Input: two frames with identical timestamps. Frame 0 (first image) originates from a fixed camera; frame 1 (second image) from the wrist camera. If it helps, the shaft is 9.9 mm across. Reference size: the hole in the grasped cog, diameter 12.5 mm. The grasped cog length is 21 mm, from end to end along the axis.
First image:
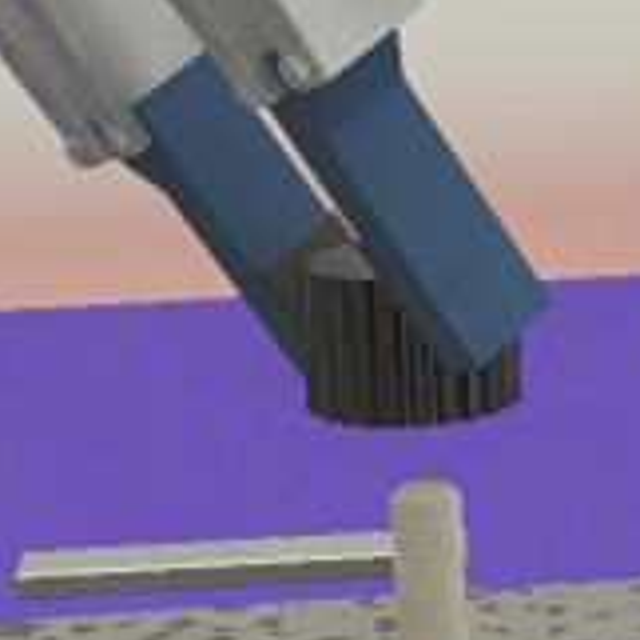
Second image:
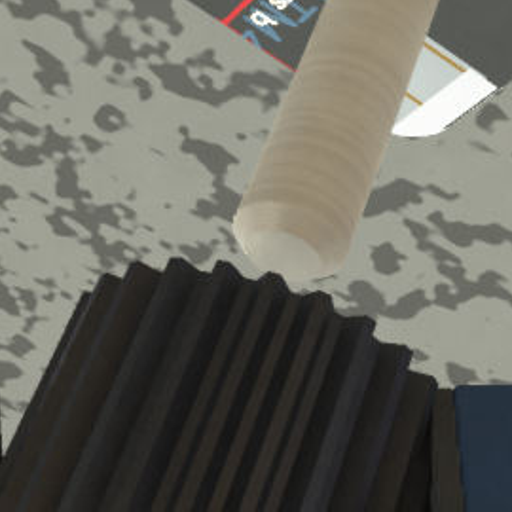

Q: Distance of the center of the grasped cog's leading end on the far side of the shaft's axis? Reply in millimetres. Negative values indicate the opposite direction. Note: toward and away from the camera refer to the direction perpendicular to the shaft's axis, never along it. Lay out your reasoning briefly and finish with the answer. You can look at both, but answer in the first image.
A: The first image: leading end at (414, 402), shaft at (425, 485)
The second image: leading end at (259, 383), shaft at (283, 256)
Let g be the gap along the axis, d the offset away from the first image's camera, and s the offset to the right in the first image
s ≈ -1.0 mm
In the first image it looks 11.9 mm out along the axis: 0.96 g + 0.26 d = 11.9
In the second image it looks 1.9 mm across the axis (right is positive): 0.97 d - 0.23 s = 1.9
Solving: g = 11.9 mm, d = 1.7 mm
Answer: 1.7
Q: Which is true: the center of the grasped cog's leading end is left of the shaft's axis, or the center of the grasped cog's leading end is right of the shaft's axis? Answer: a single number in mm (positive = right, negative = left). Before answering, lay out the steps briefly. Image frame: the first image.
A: Leading end at (414, 402), shaft at (425, 485)
Gap along the axis ≈ 11.8 mm
Pushed straight on, it lands at (418, 483)
Its miss has a component of 7.2 px left
Scale that way ≈ 7.05 px/mm
Offset = 7.2 / 7.05 = 1.0 mm
Answer: -1.0
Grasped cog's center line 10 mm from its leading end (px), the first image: (411, 333)
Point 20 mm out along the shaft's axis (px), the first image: (419, 348)
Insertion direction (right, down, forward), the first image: [0.02, 0.99, 0.15]
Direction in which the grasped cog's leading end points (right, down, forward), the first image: [0.02, 0.99, 0.15]
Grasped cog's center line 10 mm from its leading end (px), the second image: (216, 498)
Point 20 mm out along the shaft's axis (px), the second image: (199, 470)
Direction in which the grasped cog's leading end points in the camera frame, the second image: [0.28, -0.68, 0.68]
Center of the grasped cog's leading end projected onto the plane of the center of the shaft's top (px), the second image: (306, 260)
